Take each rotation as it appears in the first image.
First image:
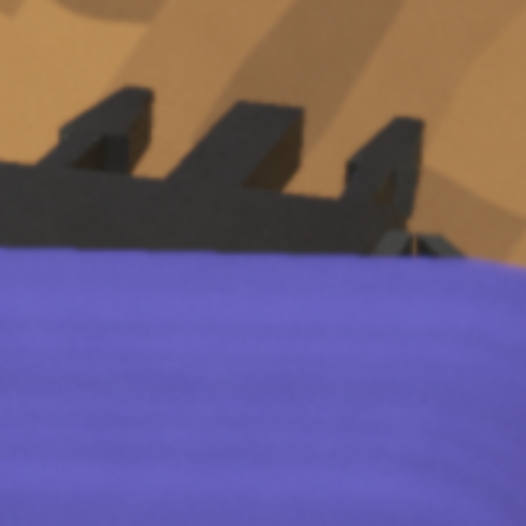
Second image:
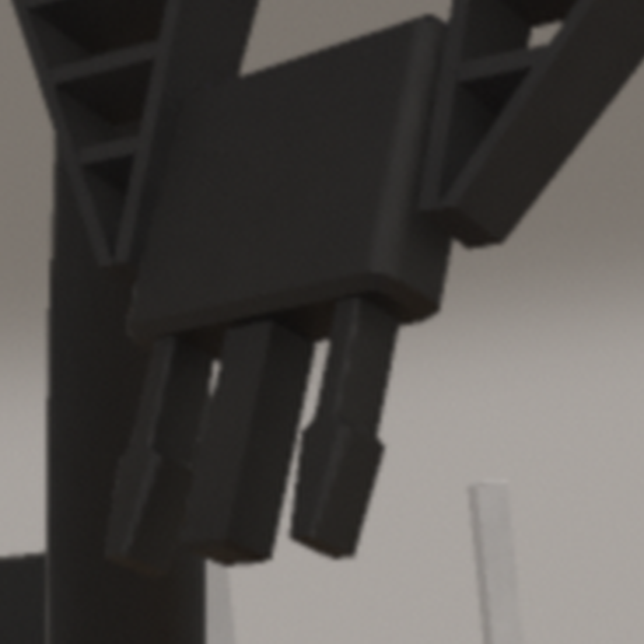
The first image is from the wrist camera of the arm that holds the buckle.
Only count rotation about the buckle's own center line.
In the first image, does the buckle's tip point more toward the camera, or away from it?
Away
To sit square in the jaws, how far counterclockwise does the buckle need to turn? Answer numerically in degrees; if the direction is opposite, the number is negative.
5
